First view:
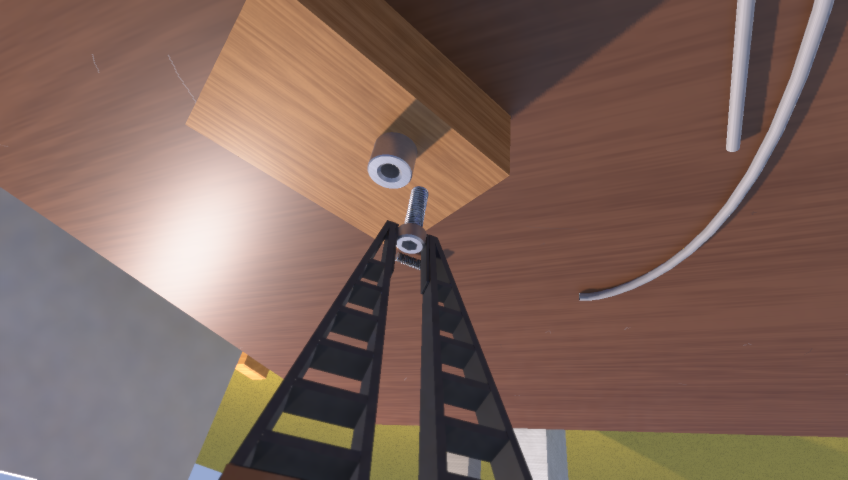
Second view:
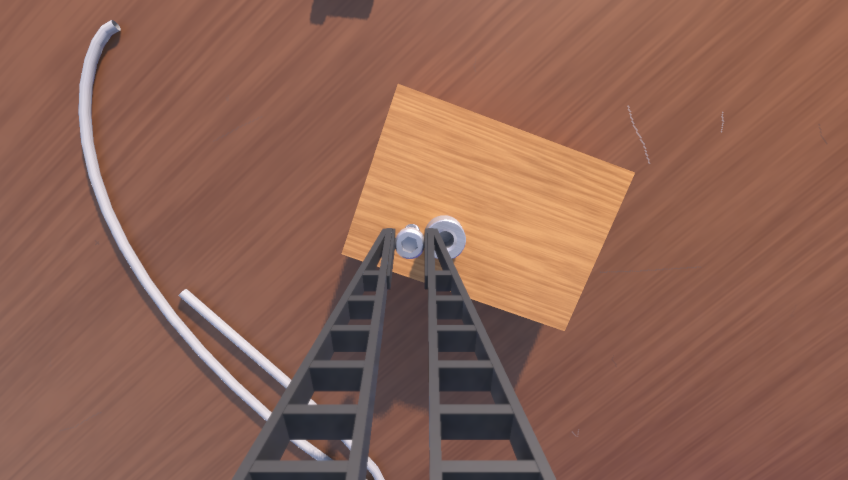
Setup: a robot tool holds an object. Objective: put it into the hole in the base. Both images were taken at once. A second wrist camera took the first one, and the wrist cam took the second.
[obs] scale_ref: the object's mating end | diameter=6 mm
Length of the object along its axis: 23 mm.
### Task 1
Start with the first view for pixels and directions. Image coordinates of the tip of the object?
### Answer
(420, 191)

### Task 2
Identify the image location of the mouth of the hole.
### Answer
(389, 173)

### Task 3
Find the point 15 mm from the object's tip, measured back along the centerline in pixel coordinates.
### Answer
(413, 225)

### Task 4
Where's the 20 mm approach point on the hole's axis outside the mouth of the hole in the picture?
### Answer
(377, 218)

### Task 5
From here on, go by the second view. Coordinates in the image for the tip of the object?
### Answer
(411, 231)

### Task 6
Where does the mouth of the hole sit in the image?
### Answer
(445, 240)

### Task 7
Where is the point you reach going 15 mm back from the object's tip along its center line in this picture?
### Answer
(410, 239)

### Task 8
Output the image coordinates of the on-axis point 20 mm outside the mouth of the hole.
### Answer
(448, 252)

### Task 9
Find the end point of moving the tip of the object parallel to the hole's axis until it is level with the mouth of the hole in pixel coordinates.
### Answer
(411, 231)

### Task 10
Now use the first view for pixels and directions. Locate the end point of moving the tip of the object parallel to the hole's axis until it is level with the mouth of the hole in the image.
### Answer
(420, 191)

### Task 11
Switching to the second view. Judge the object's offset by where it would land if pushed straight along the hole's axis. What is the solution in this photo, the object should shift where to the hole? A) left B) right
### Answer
B

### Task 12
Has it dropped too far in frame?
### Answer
No

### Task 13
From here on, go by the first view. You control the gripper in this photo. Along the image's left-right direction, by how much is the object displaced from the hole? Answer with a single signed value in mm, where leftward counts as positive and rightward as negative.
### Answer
-11.3 mm

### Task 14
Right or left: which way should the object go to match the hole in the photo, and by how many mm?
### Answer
Left, 11.3 mm
